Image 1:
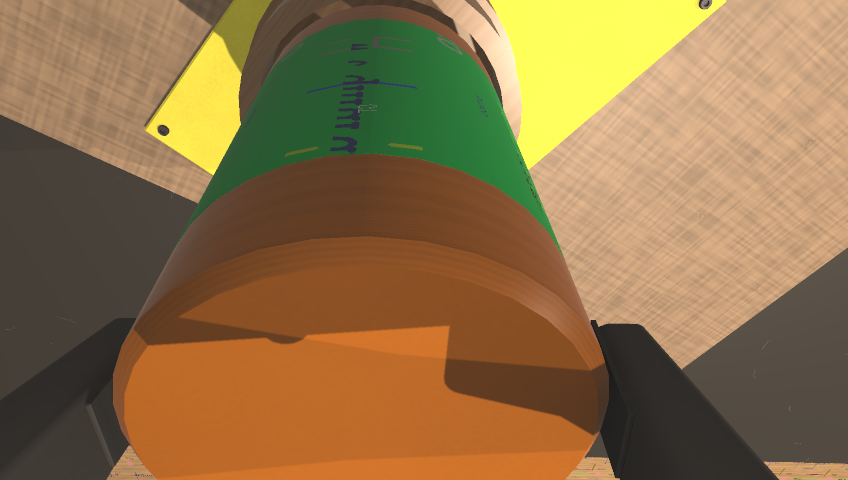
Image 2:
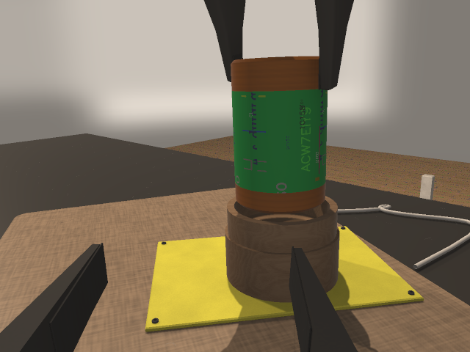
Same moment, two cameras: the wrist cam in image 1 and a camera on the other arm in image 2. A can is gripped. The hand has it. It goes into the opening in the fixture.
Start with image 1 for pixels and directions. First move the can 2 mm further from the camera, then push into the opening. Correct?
Yes. It's already straight, so go ahead.
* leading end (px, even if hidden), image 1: (381, 125)
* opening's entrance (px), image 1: (382, 125)
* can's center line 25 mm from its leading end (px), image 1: (379, 171)
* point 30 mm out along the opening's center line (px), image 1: (379, 180)
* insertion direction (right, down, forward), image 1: [-0.04, -0.60, 0.80]
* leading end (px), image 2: (279, 199)
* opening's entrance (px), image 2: (281, 204)
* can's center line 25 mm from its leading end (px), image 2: (279, 164)
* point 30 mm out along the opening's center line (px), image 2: (281, 163)
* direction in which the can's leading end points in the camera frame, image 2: [0.03, 0.97, 0.24]
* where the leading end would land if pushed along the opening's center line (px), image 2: (279, 205)
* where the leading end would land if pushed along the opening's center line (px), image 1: (382, 119)
